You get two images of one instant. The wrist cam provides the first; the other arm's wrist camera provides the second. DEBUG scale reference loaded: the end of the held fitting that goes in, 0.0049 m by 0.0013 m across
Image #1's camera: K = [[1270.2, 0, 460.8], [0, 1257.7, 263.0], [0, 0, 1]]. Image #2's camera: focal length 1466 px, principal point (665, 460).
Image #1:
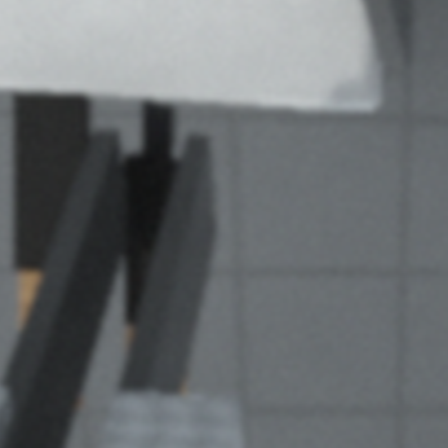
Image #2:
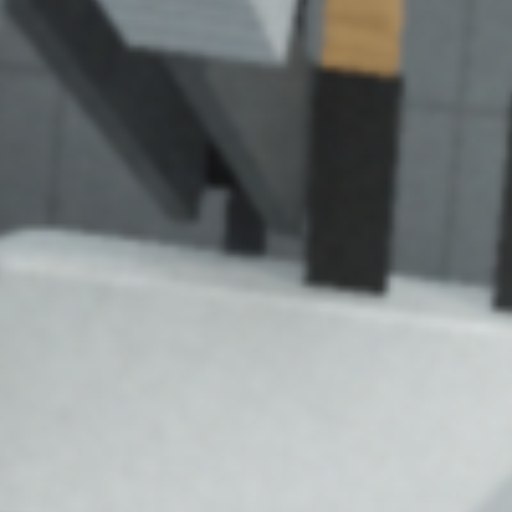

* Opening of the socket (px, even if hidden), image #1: (220, 96)
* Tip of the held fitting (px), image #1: (157, 102)
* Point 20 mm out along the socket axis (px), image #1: (215, 236)
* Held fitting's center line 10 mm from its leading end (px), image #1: (157, 170)
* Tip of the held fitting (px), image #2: (244, 256)
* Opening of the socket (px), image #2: (160, 264)
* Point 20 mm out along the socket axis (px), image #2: (164, 98)
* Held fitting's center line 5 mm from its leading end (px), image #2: (246, 216)
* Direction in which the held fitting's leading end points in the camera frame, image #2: [-0.13, 0.97, 0.21]
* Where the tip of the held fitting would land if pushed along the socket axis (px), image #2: (243, 269)
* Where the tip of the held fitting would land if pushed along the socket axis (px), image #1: (158, 90)
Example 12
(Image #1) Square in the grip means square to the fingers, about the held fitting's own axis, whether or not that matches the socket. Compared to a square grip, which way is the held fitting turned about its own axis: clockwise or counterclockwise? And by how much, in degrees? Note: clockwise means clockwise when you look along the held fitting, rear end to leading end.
Unclear from this view: somewhere between 13.0° clockwise and 41.0° counterclockwise. A closer look or another angle would help.
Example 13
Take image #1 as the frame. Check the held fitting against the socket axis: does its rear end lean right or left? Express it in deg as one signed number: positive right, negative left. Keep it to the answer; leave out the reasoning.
0.8
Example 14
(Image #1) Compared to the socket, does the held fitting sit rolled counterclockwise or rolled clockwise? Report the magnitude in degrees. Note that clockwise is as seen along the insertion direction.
Unclear from this view: somewhere between 13.0° counterclockwise and 67.0° counterclockwise. A closer look or another angle would help.
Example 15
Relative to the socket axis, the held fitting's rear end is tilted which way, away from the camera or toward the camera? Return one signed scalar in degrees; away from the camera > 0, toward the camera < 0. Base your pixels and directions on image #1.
4.4
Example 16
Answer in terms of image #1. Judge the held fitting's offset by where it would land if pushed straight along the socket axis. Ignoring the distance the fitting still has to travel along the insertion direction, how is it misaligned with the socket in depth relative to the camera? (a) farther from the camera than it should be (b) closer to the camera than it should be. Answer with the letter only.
a
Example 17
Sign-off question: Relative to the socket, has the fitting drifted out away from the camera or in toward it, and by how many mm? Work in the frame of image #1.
Out away from the camera, 5 mm
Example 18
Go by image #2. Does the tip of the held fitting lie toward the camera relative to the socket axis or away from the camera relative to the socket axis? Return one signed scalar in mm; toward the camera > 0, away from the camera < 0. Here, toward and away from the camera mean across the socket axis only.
0
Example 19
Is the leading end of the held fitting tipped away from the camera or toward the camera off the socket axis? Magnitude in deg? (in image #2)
Can't tell exactly from this view: somewhere between 12.0° toward and 18.0° away. A closer look or another angle would help.
